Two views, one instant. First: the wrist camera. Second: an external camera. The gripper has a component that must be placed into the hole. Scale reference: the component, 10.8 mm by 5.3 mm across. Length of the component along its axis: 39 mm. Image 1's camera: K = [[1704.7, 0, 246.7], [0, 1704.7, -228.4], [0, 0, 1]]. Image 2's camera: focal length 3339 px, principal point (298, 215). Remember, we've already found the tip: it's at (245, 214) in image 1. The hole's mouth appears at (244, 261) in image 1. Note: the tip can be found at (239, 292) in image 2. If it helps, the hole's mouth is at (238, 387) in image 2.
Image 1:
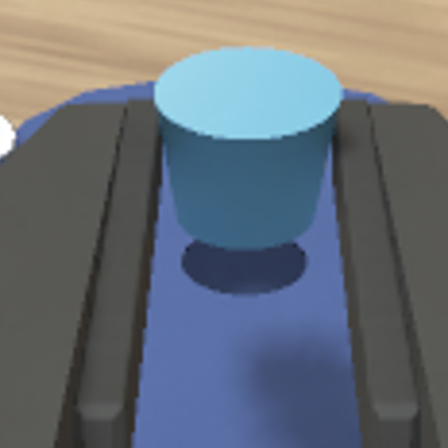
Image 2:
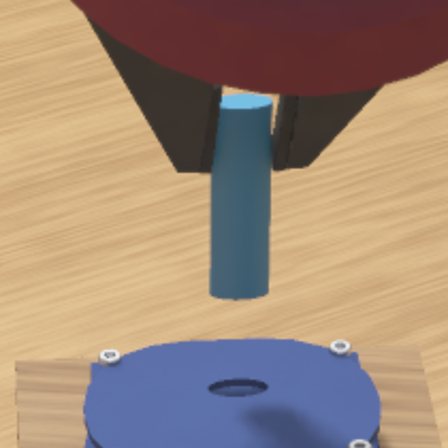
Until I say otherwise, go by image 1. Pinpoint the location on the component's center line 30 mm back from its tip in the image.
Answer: (247, 128)
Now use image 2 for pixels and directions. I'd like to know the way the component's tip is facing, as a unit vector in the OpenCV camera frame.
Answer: [-0.02, 0.86, 0.51]
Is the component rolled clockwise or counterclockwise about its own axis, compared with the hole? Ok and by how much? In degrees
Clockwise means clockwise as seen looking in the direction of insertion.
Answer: counterclockwise, 1 deg
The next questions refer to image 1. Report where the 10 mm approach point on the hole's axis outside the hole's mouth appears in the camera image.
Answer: (244, 245)
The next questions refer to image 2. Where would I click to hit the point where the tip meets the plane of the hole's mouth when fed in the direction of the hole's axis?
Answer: (238, 384)
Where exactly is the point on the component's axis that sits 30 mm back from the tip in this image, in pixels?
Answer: (241, 146)
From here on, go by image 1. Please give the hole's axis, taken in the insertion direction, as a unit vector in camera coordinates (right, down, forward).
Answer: [0.00, 0.40, 0.92]
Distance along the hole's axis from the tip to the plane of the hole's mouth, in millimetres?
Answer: 20.1 mm
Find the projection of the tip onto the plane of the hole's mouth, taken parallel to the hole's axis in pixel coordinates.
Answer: (245, 251)
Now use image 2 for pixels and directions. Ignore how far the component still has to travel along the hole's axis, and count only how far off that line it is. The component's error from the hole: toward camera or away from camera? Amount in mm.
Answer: Away from camera, 0.9 mm.
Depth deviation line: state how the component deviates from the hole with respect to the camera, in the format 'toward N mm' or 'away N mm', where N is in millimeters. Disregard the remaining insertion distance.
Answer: away 0.9 mm
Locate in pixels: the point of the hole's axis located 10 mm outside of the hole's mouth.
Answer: (238, 342)
